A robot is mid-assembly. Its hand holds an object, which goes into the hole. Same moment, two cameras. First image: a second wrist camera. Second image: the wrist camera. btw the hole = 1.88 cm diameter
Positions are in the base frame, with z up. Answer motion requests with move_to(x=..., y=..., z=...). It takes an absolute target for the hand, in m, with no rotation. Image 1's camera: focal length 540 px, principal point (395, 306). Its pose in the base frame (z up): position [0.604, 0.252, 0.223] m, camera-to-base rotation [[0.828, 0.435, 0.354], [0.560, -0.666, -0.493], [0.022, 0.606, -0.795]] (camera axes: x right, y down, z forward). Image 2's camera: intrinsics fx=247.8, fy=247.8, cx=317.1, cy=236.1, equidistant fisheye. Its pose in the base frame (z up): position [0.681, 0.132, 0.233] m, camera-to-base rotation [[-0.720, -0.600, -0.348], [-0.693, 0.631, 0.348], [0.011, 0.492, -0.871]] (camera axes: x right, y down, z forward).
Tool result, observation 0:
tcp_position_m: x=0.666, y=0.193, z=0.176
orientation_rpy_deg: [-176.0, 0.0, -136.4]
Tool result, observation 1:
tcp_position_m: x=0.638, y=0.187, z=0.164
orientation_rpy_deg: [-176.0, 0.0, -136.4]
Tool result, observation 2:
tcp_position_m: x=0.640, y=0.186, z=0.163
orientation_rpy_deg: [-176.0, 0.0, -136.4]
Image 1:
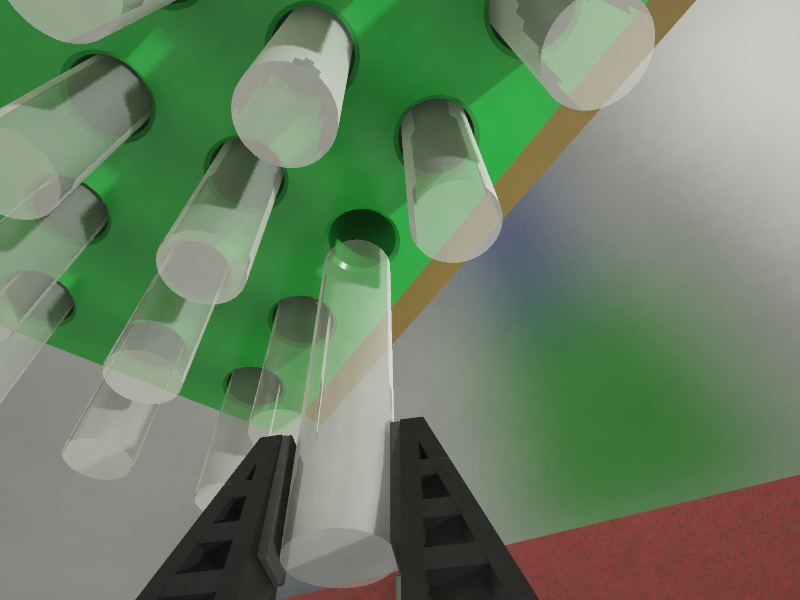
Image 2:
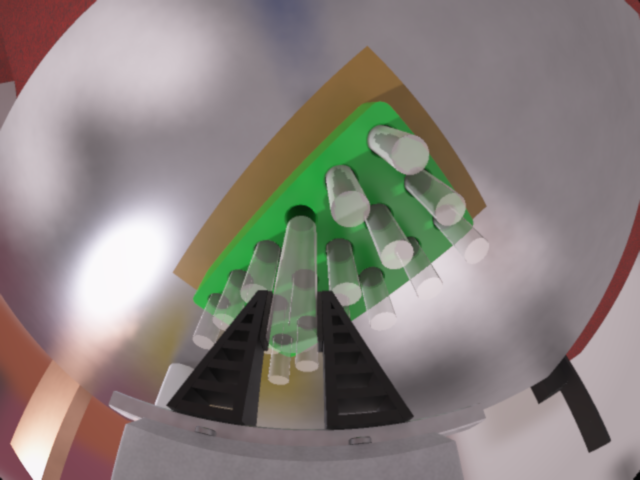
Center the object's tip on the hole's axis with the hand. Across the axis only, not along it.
move_to(x=0.641, y=0.187, z=0.163)
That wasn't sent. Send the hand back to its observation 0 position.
move_to(x=0.666, y=0.193, z=0.176)
